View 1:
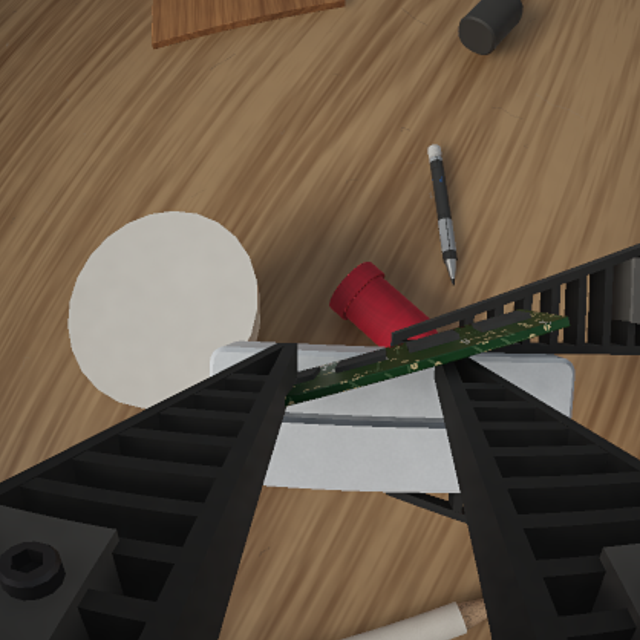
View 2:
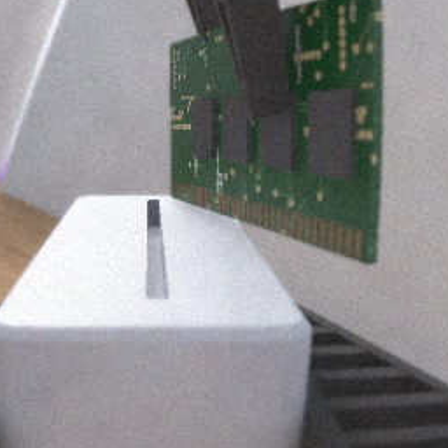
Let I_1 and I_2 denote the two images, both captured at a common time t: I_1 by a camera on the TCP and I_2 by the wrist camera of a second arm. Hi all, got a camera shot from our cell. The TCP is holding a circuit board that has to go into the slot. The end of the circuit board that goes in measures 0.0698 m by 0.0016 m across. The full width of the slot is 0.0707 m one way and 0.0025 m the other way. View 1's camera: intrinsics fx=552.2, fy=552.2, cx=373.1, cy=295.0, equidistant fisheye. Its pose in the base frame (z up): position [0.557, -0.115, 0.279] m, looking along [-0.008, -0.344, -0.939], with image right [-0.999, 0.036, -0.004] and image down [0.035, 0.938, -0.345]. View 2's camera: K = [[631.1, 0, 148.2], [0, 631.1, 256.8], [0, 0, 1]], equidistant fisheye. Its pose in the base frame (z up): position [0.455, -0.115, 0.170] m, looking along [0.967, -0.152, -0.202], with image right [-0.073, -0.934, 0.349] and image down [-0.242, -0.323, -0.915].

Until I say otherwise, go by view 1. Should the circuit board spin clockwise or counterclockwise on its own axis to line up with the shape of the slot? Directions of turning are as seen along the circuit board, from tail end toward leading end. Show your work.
Across its leading end, its midline runs from [230, 392] to [515, 314]
Matched to the slot, that would run from [224, 347] to [519, 359]
So it's rolled about 18° counterclockwise
Final answer: clockwise
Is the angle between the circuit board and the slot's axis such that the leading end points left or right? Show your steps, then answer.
Leading end at [371, 355]
30 mm back along its center line: [366, 377]
If it were straight, that would be at [372, 375]
The difference has a component of 5.2 px left
At about 5.97 px/mm, that's 5.2 / 5.97 = 0.9 mm
Its tail end leans asin(0.9 / 30) = 2° that way, so its leading end points right
Final answer: right
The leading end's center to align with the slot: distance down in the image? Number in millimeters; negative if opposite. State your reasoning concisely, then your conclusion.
Leading end at [371, 355], slot at [384, 421]
Gap along the axis ≈ 1.2 mm
Pushed straight in, it lands at [371, 354]
Its miss has a component of 67.2 px up in the image
Scale that way ≈ 4.36 px/mm
Offset = 67.2 / 4.36 = 15.4 mm
Final answer: 15.4
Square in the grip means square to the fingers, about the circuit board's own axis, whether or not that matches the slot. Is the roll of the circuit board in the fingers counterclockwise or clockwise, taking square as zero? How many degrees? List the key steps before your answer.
Across its leading end, its midline runs from [230, 392] to [515, 314]
Square in the fingers, that would run from [224, 347] to [519, 359]
So it's rolled about 18° counterclockwise
Final answer: counterclockwise, 18 degrees
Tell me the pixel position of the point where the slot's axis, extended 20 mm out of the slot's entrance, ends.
[387, 445]
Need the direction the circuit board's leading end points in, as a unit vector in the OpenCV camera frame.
[0.02, -0.01, 1.00]
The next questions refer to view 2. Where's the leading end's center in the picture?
[245, 221]
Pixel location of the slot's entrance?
[154, 232]
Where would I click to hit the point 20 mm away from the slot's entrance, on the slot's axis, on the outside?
[154, 108]
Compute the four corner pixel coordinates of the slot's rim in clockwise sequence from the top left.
[147, 199], [159, 199], [169, 297], [146, 297]
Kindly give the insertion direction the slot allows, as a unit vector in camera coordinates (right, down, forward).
[0.00, 0.97, 0.24]
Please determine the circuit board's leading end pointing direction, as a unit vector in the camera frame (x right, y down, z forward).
[0.01, 0.98, 0.21]
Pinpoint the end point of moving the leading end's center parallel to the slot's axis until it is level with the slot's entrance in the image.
[244, 228]
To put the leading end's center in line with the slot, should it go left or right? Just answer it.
left
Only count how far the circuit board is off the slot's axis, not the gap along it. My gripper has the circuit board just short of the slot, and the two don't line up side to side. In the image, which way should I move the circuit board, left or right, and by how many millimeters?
Left, 15.0 mm
